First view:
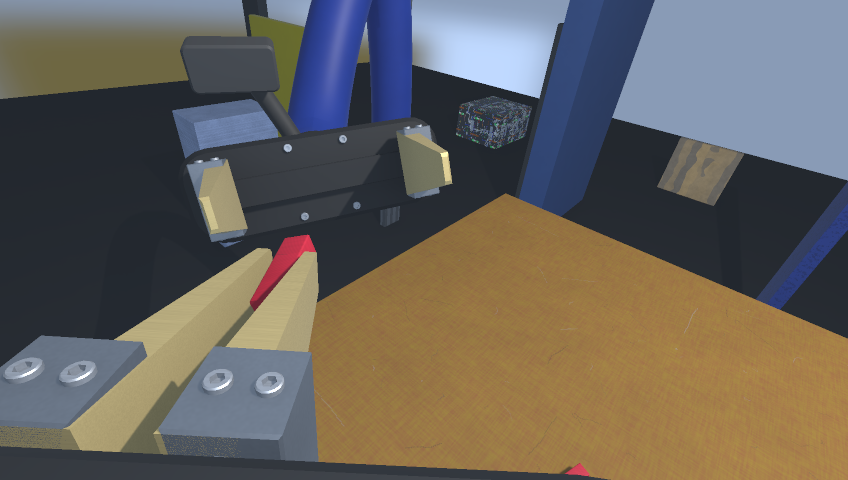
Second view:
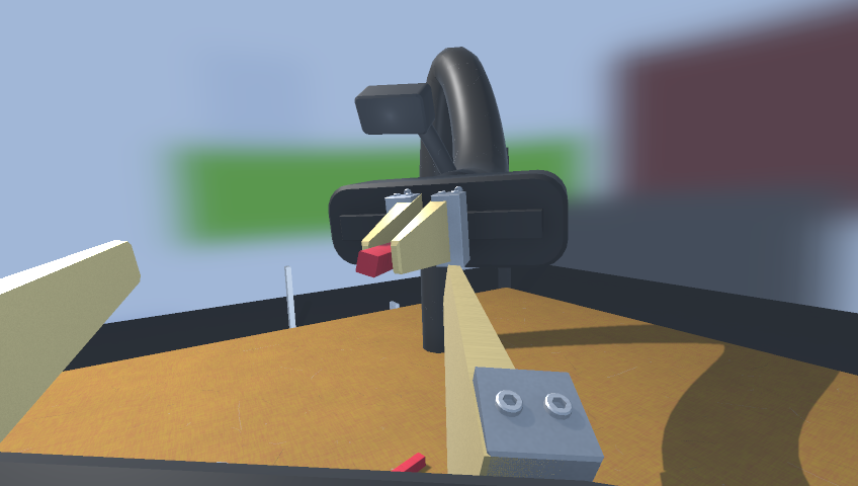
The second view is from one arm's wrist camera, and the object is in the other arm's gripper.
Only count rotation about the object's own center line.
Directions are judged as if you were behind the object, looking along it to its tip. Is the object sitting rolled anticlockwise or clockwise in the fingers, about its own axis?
Anticlockwise
